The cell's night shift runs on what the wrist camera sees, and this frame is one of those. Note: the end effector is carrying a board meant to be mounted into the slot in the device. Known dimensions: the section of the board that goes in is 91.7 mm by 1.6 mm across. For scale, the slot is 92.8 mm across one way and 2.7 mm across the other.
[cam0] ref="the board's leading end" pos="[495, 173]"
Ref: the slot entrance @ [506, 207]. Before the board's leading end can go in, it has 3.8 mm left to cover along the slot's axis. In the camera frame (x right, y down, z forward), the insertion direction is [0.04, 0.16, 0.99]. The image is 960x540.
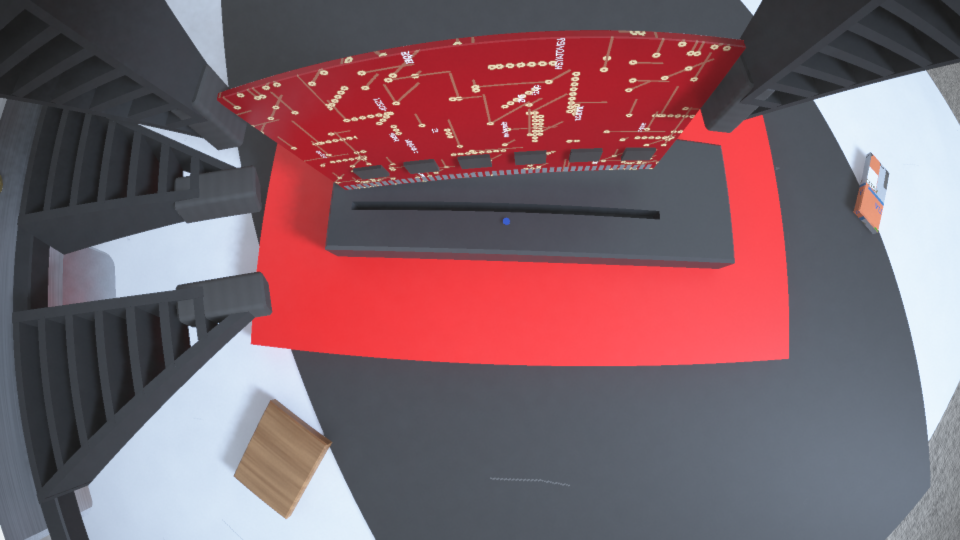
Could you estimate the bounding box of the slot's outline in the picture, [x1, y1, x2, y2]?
[355, 201, 656, 219]
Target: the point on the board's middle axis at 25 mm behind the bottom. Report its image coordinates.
[486, 137]
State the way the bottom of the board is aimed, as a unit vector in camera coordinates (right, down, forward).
[0.12, 0.11, 0.99]
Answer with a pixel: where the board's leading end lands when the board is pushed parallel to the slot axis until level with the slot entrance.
[495, 178]
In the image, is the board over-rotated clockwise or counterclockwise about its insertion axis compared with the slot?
counterclockwise
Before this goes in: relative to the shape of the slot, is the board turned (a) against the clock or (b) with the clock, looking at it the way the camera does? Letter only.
a
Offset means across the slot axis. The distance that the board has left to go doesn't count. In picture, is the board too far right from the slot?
No
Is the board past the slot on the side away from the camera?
Yes
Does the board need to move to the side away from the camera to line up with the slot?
No
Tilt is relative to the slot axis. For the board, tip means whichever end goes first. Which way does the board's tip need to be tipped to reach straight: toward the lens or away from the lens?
Toward the lens, by 3°.
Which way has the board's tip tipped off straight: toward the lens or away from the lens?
Away from the lens, by 3°.
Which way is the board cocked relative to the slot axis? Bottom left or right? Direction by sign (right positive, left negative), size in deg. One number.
4
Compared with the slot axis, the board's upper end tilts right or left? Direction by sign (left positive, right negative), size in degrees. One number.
4
